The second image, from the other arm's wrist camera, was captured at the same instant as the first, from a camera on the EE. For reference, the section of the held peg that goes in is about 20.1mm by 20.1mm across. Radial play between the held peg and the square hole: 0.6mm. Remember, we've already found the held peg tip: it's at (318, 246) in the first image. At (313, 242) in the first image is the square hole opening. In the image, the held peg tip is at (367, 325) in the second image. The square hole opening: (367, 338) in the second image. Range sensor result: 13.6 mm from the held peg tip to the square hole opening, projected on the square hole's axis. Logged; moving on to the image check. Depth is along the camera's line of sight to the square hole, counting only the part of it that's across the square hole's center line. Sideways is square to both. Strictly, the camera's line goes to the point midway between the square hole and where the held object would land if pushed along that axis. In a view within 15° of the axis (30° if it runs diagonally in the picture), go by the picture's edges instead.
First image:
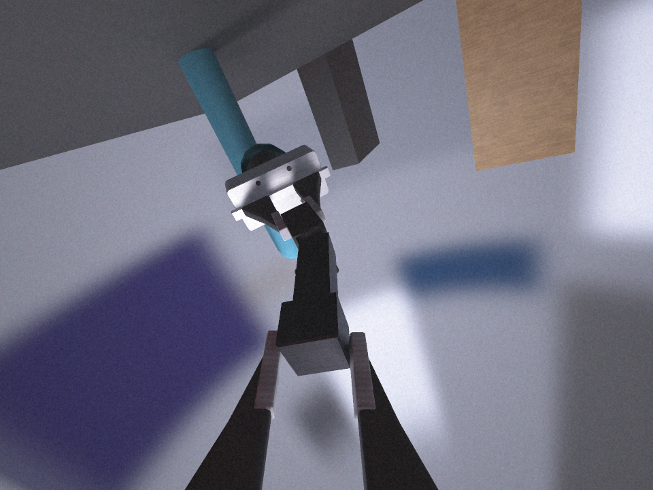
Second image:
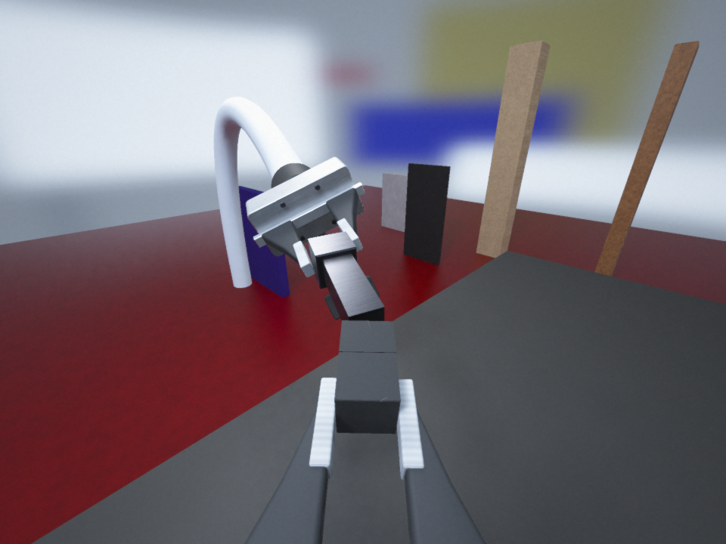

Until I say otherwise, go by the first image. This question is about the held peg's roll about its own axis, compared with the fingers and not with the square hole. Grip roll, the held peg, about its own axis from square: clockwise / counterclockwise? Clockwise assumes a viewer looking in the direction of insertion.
Counterclockwise

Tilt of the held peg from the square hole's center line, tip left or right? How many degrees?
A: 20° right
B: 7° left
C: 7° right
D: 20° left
A

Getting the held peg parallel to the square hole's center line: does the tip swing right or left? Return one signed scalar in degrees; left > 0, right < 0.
20

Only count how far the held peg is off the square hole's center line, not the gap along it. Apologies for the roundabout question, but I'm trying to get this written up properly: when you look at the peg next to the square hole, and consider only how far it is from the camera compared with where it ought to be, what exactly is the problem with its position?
It's too close to the camera

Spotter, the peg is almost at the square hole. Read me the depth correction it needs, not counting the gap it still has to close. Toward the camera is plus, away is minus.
-4.6 mm

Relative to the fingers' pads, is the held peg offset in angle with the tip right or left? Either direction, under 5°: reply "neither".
neither

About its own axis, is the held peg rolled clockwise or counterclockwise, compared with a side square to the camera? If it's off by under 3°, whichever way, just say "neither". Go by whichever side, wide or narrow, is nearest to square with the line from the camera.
Counterclockwise
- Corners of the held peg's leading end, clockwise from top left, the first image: (299, 238), (328, 232), (335, 254), (308, 260)
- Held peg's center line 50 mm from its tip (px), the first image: (316, 303)
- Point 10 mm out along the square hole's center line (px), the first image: (318, 249)
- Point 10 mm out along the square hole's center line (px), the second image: (367, 323)
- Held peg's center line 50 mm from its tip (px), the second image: (341, 274)
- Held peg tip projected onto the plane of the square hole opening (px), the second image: (367, 344)
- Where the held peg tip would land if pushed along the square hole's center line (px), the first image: (311, 237)
